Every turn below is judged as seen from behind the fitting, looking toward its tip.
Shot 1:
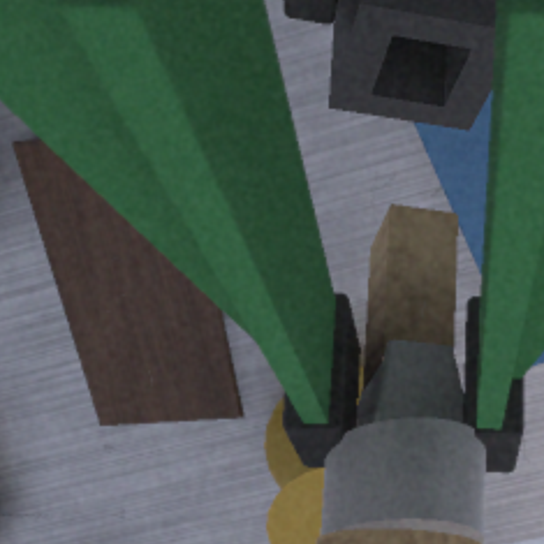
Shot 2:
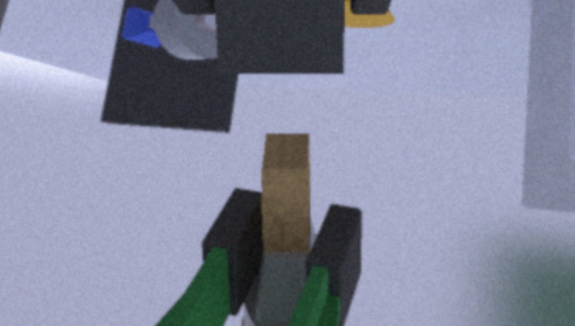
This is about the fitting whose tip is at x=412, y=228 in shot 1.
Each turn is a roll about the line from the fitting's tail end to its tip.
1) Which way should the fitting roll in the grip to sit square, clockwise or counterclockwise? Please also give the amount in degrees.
counterclockwise, 15 degrees
